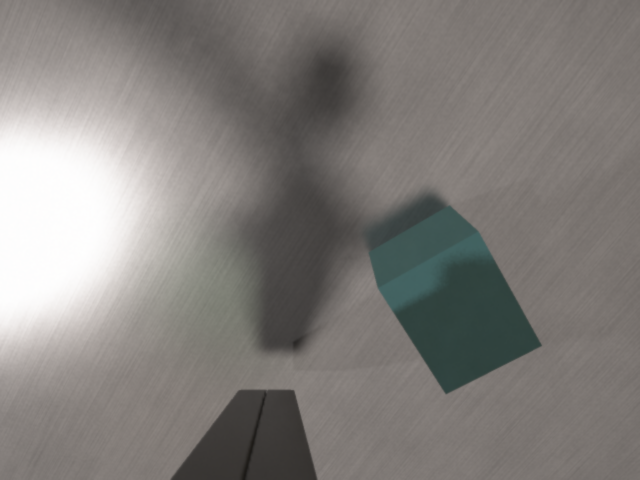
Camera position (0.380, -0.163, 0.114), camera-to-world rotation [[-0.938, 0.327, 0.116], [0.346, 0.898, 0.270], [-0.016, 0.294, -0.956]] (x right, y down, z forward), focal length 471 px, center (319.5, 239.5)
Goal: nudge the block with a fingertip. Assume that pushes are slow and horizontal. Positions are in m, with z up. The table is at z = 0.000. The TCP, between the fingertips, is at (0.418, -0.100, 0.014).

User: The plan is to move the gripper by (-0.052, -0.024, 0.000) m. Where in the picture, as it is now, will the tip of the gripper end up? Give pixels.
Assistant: (443, 247)

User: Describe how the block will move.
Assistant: It slides, and turns clockwise by about 60° (seen from above).
